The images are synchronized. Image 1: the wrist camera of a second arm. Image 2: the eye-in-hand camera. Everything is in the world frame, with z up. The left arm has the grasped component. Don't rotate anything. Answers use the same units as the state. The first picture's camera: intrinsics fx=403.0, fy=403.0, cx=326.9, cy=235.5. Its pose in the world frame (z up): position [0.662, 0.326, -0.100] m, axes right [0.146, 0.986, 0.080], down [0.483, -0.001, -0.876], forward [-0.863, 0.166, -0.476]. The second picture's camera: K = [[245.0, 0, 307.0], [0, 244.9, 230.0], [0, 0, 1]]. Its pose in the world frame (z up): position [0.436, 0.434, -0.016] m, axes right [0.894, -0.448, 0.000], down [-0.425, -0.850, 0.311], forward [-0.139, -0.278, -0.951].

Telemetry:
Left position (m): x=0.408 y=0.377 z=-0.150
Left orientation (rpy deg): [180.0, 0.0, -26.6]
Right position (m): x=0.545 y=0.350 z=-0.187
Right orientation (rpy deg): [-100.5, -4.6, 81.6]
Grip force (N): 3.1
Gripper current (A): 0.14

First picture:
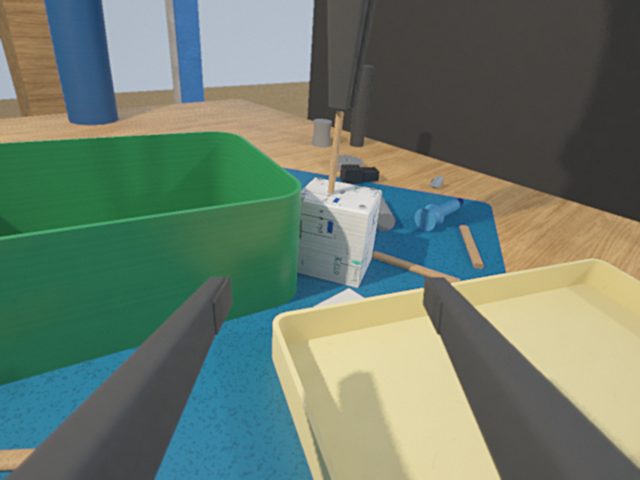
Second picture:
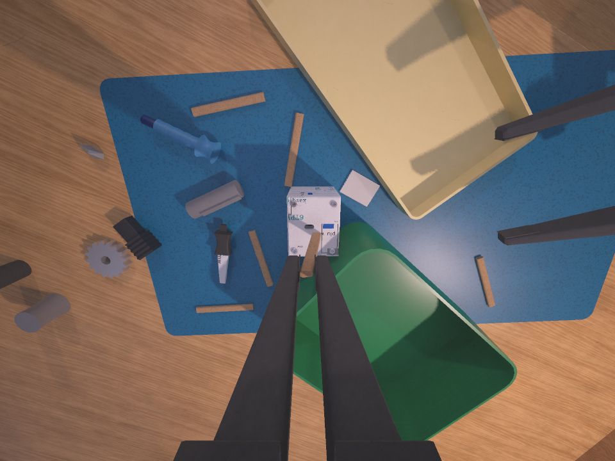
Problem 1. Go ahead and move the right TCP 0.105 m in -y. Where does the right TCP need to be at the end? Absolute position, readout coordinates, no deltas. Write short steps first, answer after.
Now at x=0.545 y=0.350 z=-0.187
Move by x=0.000 y=-0.105 z=0.000
x: 0.545 + 0.000 = 0.545
y: 0.350 - 0.105 = 0.245
z: -0.187 + 0.000 = -0.187
Answer: x=0.545 y=0.245 z=-0.187
